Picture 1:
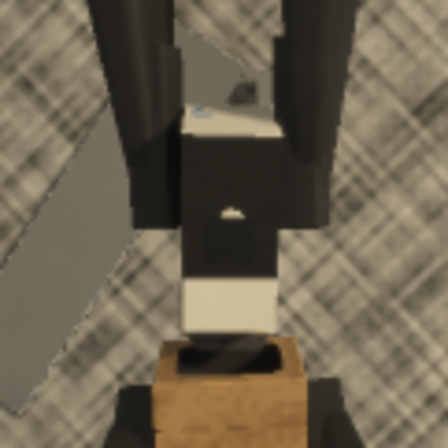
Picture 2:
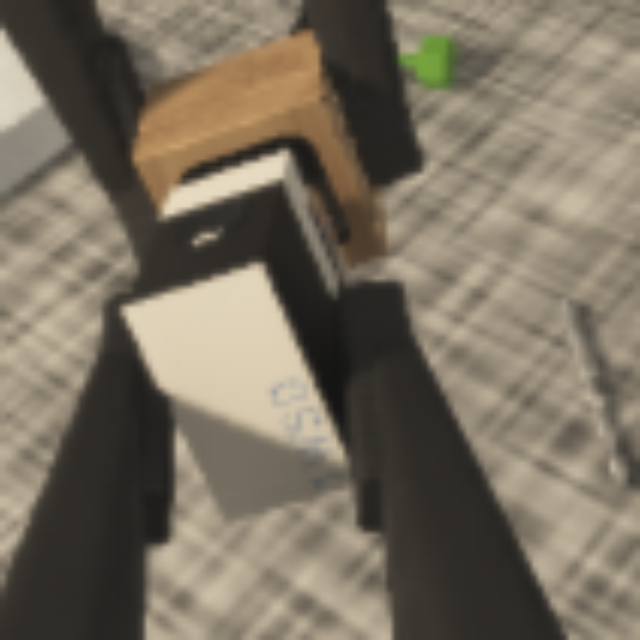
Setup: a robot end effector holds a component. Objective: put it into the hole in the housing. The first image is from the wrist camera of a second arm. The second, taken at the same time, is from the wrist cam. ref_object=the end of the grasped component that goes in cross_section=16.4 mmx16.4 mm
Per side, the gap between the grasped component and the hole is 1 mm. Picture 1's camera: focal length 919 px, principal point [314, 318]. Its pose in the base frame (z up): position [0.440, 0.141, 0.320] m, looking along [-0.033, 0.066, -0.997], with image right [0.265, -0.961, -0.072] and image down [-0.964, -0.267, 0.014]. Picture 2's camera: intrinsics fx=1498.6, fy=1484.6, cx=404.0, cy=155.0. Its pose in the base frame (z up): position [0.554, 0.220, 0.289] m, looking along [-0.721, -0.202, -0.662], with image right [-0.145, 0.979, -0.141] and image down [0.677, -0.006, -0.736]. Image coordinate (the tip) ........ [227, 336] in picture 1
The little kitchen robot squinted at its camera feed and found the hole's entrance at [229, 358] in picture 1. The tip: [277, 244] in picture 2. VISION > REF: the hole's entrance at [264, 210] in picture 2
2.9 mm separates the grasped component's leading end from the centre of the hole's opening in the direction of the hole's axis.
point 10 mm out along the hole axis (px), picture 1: [227, 303]
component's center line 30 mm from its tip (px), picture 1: [229, 171]
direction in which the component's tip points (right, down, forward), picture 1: [-0.05, 0.92, 0.38]
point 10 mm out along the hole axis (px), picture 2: [263, 249]
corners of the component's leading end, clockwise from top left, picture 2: [217, 218], [304, 189], [338, 269], [252, 297]
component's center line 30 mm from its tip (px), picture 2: [251, 358]
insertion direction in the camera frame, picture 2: [-0.07, -0.45, 0.89]
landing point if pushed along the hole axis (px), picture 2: [278, 233]
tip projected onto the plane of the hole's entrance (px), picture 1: [227, 352]
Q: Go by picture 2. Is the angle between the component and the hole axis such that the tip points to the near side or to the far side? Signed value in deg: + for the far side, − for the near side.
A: 5.7
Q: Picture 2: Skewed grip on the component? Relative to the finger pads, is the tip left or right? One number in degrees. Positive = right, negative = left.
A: 7.2
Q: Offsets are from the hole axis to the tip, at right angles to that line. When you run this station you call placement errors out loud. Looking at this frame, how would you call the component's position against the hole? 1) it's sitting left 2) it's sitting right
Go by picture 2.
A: 2
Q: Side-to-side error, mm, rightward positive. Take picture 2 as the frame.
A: 1.7 mm
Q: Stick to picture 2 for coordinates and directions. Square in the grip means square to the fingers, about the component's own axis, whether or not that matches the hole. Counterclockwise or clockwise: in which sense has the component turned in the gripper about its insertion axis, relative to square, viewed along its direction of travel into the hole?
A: Counterclockwise
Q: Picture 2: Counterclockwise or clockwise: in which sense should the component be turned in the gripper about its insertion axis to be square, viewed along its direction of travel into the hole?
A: Clockwise
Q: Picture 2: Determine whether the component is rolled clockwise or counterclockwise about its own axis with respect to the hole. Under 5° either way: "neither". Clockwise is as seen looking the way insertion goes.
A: neither
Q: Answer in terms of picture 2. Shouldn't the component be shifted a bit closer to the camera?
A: Yes
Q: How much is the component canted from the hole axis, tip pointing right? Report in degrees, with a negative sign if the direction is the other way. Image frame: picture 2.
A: 5.2
